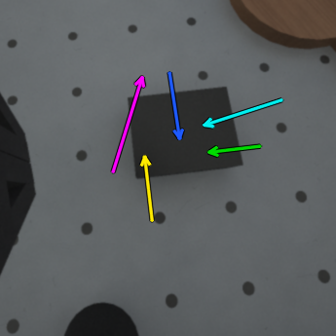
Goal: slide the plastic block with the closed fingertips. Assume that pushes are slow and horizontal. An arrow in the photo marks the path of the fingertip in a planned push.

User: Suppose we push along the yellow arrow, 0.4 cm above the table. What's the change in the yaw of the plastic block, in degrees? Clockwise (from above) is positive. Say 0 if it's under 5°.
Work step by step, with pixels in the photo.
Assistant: The push goes from (152, 220) to (144, 156).
In the photo, it goes mostly up.
The center of mass is at (180, 134).
The push's line passes left of the center of mass.
Pushing up, left of the center of mass, turns it clockwise.
Answer: 32
